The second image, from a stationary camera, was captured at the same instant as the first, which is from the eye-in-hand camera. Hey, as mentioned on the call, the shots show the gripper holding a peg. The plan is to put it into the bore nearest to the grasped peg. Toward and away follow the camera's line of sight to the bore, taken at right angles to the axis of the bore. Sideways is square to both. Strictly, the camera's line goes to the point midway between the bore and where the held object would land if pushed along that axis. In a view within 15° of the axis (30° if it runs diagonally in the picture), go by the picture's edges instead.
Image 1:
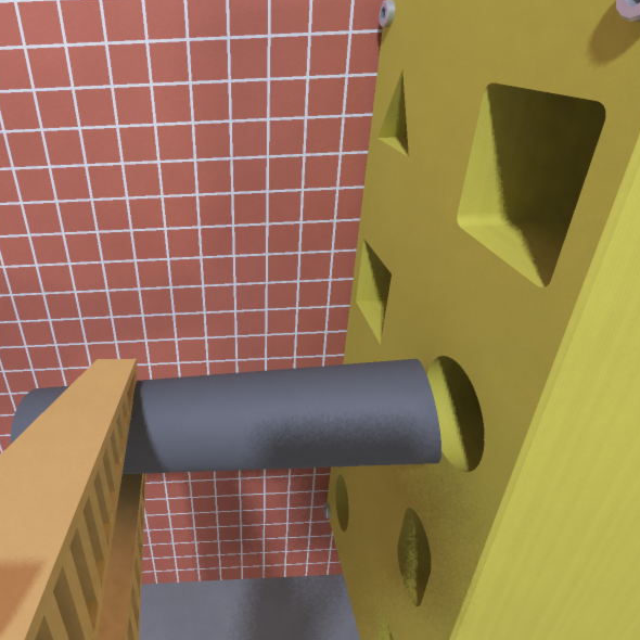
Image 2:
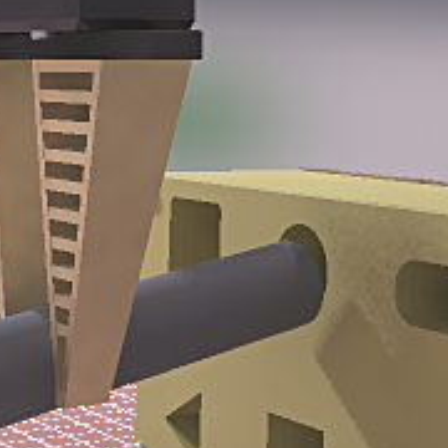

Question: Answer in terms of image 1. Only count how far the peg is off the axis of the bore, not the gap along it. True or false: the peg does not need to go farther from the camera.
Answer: True

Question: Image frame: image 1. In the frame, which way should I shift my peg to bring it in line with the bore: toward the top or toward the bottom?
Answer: bottom

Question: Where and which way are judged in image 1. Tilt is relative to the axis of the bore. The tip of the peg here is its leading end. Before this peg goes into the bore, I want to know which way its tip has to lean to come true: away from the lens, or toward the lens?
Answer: Away from the lens

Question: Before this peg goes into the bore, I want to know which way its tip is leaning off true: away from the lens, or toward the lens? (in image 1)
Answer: Toward the lens
